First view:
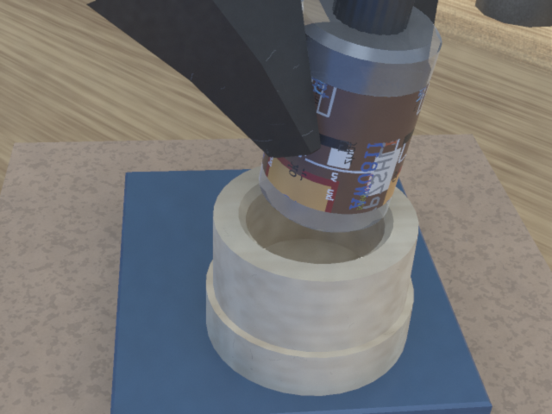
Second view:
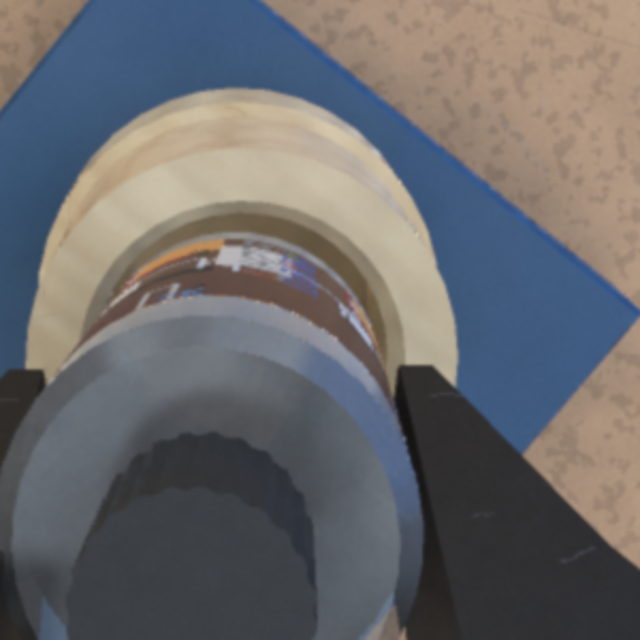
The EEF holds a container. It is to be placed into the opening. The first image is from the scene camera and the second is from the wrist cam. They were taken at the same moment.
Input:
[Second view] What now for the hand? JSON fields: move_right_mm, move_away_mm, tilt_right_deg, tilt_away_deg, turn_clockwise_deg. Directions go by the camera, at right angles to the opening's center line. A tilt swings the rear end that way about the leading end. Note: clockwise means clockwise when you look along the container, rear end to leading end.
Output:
{"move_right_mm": 0.8, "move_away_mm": 1.0, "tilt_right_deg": 3, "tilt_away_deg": 7, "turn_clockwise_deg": 0}
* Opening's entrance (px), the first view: (315, 214)
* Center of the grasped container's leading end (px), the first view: (322, 194)
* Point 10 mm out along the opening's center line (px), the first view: (318, 182)
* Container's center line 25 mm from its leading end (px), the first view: (344, 112)
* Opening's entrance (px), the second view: (242, 361)
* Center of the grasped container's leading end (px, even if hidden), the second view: (236, 373)
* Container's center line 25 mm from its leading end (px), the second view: (224, 439)
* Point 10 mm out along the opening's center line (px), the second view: (244, 393)
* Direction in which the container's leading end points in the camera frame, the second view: [0.05, 0.03, 1.00]
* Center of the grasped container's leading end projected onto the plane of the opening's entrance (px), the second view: (235, 353)
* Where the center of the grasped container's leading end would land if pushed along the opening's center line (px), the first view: (320, 214)
